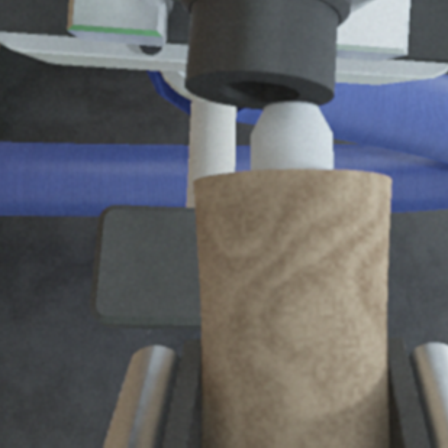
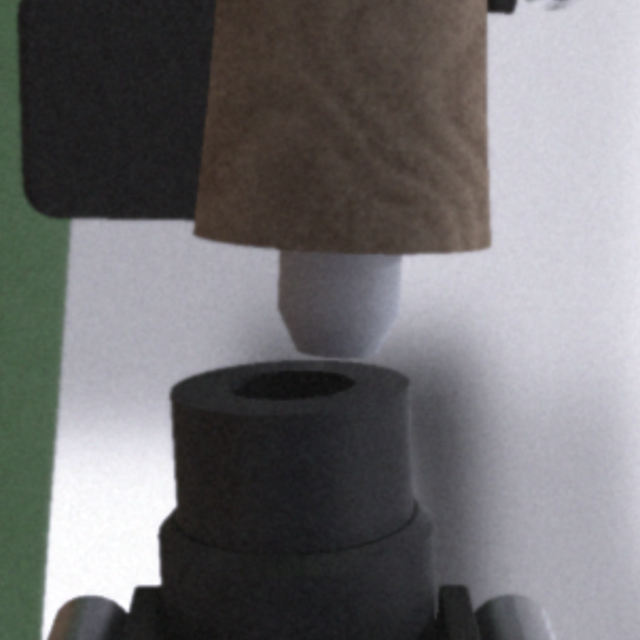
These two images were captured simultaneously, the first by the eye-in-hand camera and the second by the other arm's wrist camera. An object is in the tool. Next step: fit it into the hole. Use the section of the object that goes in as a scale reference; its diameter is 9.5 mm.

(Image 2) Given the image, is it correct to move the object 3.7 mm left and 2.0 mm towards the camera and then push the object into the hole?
Not yet. Tilt the object's rear end 4.3 degrees left, pivoting on its leading end. Then make that move, and slide it straight in.
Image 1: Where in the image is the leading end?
[291, 108]
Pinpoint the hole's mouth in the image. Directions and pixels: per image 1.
[259, 92]
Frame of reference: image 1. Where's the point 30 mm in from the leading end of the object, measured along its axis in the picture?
[294, 377]
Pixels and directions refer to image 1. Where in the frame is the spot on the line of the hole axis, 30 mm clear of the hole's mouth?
[240, 353]
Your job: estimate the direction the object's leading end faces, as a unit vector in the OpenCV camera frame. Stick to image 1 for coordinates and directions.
[-0.01, -0.97, 0.23]
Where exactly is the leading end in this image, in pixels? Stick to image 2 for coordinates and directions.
[336, 350]
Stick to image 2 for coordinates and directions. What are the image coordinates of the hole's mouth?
[290, 384]
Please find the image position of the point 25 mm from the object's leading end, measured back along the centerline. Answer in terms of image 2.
[350, 22]
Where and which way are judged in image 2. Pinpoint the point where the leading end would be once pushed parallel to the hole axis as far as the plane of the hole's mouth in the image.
[337, 377]
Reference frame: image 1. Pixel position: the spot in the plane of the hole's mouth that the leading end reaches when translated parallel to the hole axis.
[292, 91]
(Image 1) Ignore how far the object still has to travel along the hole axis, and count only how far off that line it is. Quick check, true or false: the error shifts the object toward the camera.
True
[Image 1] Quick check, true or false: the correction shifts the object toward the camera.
False
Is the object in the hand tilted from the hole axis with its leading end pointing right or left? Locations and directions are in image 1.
left
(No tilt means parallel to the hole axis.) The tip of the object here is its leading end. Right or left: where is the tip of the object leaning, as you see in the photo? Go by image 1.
left
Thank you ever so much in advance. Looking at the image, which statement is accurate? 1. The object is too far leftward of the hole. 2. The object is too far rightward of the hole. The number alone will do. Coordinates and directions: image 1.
2
